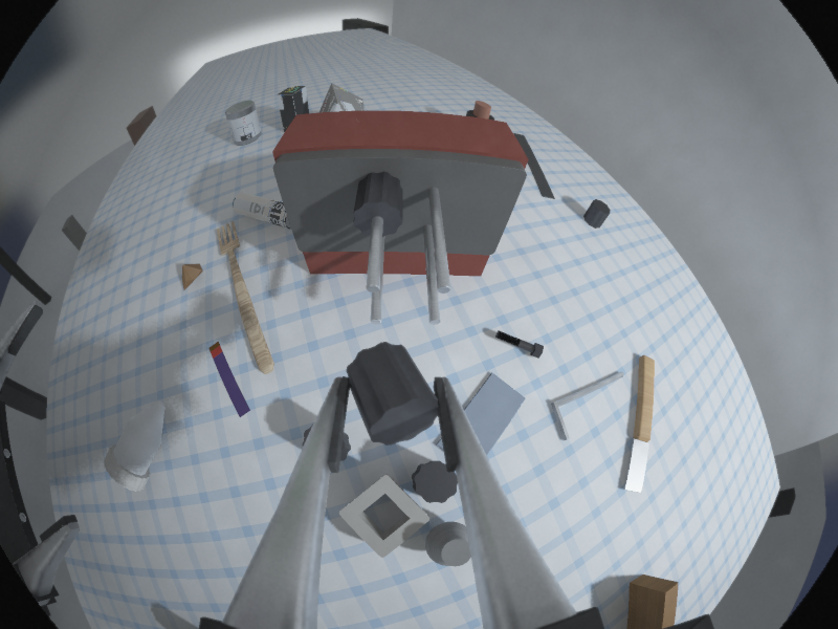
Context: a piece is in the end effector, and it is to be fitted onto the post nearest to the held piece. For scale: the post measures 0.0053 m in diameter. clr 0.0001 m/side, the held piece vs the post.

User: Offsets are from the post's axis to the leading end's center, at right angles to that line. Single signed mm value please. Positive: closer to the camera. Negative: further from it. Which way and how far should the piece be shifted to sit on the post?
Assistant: 1.3
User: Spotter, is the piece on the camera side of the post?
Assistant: No
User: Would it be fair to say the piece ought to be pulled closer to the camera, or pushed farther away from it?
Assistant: pulled
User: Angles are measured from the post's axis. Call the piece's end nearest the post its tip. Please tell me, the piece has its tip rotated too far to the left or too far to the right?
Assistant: Too far to the left.
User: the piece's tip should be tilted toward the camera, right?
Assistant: yes
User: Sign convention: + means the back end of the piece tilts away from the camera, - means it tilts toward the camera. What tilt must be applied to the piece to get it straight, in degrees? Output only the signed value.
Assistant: +25
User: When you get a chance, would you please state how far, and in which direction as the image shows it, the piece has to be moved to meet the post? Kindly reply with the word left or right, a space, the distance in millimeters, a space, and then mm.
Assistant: left 2.8 mm
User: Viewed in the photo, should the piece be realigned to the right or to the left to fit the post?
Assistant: Left
